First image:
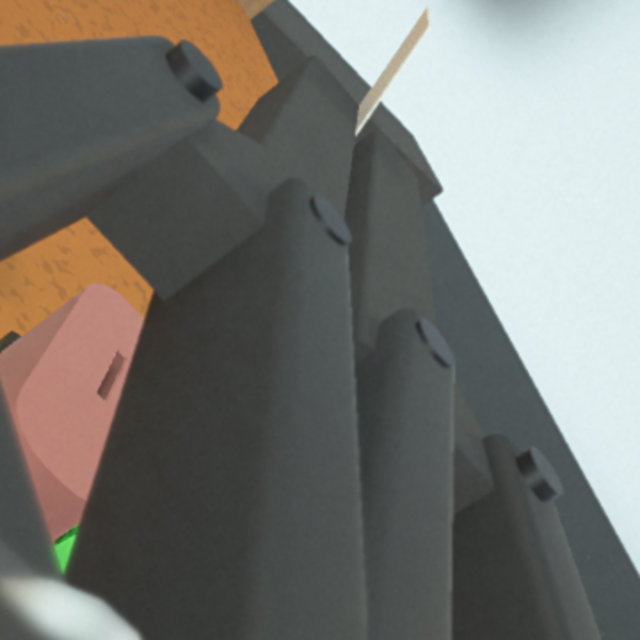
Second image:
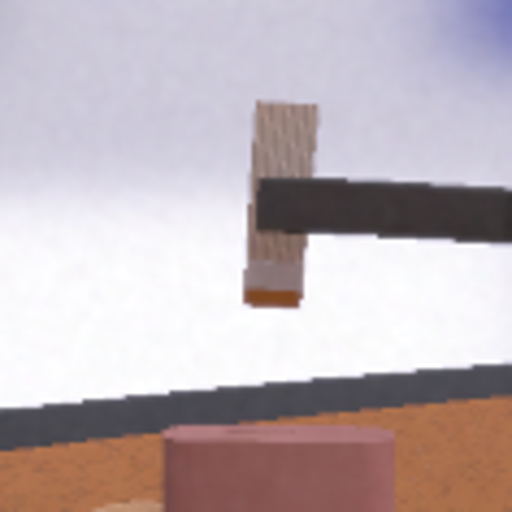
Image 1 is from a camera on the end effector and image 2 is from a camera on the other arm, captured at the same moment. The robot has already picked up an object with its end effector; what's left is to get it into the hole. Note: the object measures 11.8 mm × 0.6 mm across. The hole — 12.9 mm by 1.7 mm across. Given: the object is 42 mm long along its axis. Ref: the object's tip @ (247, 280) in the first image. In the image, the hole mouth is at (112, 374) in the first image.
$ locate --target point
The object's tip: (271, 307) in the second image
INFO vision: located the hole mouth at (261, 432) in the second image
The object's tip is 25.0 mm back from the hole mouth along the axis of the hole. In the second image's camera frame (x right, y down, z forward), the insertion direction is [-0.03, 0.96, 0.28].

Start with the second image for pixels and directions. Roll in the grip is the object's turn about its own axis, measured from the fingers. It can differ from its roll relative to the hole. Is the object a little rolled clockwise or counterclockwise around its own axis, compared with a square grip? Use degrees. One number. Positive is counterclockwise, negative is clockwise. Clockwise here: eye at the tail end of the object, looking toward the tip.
1

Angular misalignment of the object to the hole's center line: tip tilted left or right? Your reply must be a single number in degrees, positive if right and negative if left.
-3

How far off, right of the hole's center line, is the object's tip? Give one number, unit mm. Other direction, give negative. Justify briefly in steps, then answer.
Tip at (271, 307), hole at (261, 432)
Gap along the axis ≈ 25.0 mm
Pushed straight in, it lands at (270, 432)
Its miss has a component of 9.2 px right
Scale that way ≈ 5.0 px/mm
Offset = 9.2 / 5.0 = 1.8 mm
Answer: 1.8

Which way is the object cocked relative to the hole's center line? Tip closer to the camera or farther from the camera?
Farther

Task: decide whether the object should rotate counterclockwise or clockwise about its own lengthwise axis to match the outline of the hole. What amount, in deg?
0 degrees
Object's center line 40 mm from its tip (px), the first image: (418, 31)
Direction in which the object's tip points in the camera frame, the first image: [-0.54, 0.75, 0.38]
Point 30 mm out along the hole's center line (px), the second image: (262, 282)
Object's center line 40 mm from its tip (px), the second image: (286, 114)
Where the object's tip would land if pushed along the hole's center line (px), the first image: (109, 379)
